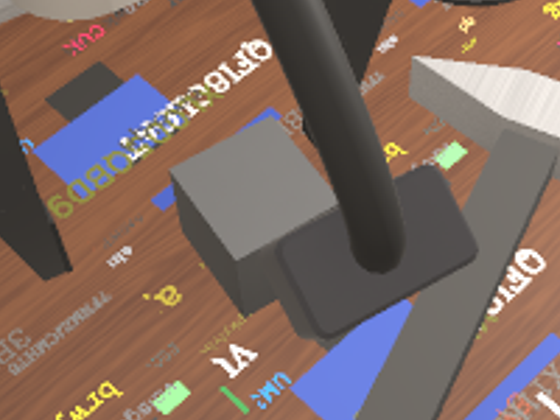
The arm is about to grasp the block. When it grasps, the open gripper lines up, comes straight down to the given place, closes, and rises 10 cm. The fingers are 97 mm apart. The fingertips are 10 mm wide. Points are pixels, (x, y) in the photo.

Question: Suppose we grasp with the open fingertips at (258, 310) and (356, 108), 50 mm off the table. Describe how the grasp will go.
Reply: The fingers miss it, and close on air.
